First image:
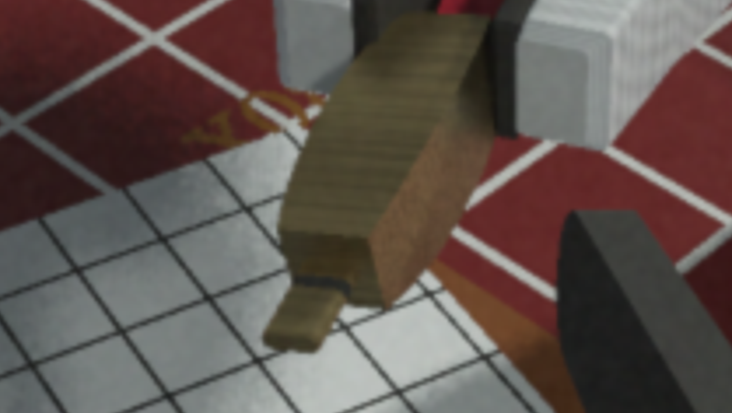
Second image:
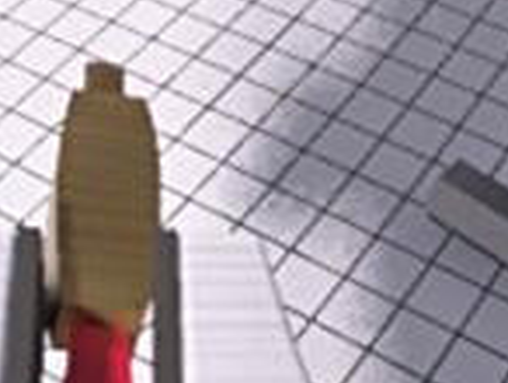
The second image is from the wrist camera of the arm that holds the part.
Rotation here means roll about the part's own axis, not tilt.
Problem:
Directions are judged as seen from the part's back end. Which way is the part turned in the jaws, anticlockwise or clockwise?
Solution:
clockwise
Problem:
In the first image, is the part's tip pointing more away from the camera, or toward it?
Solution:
toward
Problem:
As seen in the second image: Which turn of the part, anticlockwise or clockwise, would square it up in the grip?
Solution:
anticlockwise
